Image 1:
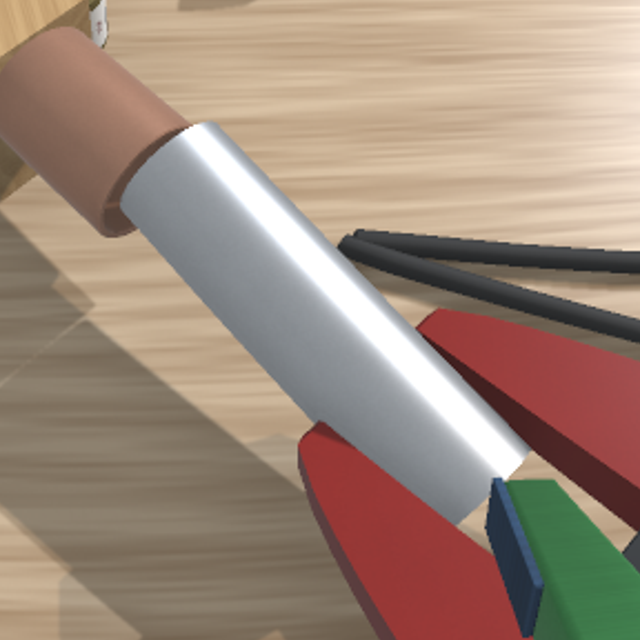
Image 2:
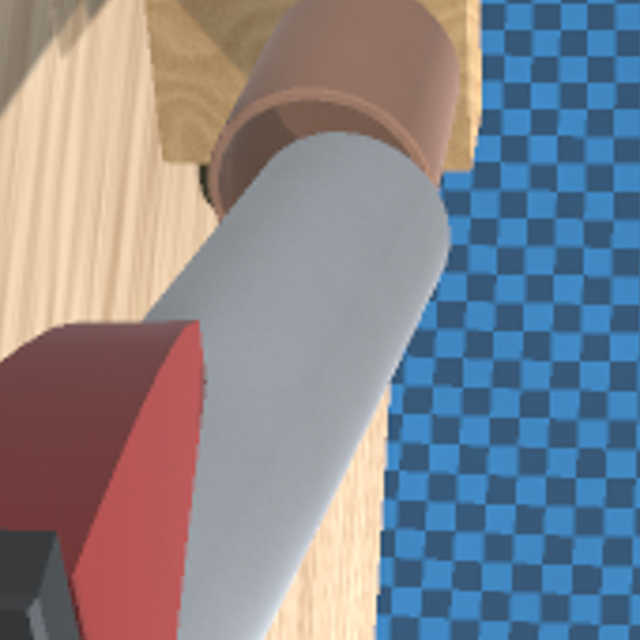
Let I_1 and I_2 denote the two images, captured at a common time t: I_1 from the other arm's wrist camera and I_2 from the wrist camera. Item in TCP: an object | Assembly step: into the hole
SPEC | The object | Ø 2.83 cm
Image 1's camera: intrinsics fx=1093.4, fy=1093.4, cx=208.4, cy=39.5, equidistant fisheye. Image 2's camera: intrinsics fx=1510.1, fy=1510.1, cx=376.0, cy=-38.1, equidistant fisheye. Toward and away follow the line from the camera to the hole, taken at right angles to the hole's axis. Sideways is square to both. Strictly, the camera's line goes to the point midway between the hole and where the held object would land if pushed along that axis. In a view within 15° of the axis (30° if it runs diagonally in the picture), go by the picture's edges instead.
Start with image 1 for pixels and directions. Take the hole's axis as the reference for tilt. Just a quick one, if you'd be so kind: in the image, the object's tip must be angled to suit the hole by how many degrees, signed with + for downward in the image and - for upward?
+6°

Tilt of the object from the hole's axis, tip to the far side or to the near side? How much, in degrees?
near side, 5°

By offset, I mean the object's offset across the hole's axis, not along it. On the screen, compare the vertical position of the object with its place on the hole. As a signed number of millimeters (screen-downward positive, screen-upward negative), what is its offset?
-5.4 mm

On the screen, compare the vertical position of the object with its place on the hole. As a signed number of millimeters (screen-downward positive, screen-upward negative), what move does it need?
+5.4 mm
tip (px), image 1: [170, 168]
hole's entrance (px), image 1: [151, 183]
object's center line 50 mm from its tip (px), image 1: [326, 335]
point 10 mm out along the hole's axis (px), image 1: [182, 211]
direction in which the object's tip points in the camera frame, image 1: [-0.65, -0.66, 0.38]
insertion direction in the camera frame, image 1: [-0.71, -0.55, 0.44]
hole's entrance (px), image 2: [319, 193]
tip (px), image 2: [348, 227]
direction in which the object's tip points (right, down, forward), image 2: [0.26, -0.28, 0.92]
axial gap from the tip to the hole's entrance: 2.0 mm
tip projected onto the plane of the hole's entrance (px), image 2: [351, 219]
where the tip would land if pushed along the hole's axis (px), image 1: [164, 162]
